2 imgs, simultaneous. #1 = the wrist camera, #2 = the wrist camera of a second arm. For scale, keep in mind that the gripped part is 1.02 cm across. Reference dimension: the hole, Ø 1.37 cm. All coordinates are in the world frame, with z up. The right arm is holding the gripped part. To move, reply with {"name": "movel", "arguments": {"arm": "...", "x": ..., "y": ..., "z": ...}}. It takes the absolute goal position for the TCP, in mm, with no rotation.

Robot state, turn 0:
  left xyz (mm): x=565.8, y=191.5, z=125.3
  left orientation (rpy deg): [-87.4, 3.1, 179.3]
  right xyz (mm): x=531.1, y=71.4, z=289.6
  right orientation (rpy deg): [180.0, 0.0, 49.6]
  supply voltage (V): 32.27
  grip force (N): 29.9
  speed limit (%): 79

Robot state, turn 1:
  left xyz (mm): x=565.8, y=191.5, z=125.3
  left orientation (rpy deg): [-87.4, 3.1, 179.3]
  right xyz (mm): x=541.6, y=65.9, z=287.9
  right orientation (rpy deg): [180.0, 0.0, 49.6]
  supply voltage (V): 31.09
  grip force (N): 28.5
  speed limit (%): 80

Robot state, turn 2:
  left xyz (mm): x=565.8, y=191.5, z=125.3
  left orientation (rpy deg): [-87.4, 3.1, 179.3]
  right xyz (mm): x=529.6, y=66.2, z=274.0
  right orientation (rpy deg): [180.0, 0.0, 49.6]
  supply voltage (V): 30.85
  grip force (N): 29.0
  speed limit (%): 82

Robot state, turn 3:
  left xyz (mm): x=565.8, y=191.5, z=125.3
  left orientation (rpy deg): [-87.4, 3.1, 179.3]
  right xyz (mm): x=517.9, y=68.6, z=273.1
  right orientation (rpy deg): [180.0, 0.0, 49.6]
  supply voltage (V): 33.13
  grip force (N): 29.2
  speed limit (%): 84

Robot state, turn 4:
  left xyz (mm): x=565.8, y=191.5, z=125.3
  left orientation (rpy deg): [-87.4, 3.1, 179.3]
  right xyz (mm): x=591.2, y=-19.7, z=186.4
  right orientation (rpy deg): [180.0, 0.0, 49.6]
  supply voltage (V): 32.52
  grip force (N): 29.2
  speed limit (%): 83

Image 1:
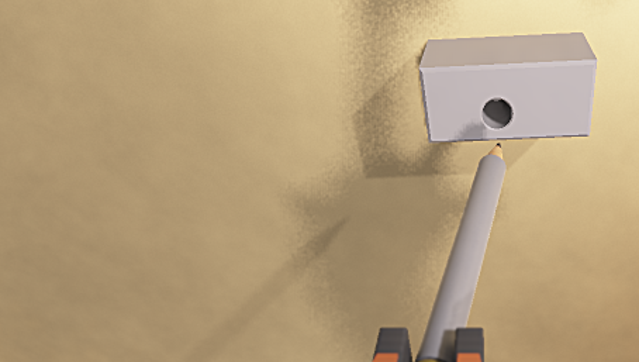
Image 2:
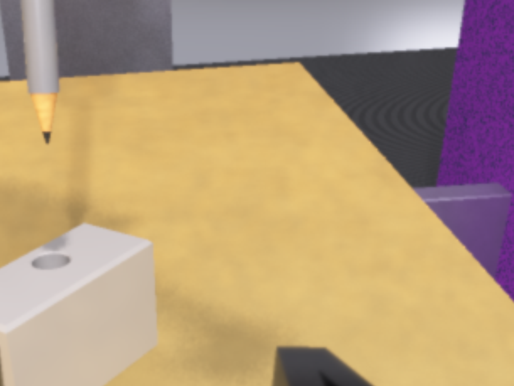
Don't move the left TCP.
{"name": "movel", "arguments": {"arm": "left", "x": 565.8, "y": 191.5, "z": 125.3}}
